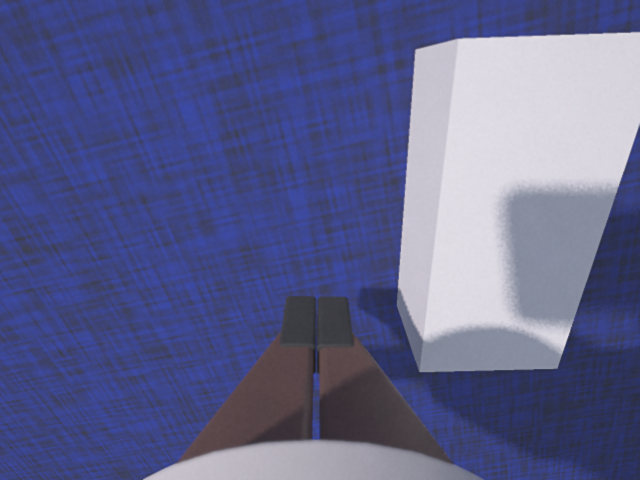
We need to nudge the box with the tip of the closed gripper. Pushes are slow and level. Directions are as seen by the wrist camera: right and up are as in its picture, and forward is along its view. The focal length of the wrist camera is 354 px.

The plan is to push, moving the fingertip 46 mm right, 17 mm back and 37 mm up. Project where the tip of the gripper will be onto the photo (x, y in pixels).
(490, 182)

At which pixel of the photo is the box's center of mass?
(488, 213)

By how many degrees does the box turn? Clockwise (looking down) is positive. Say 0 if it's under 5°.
18
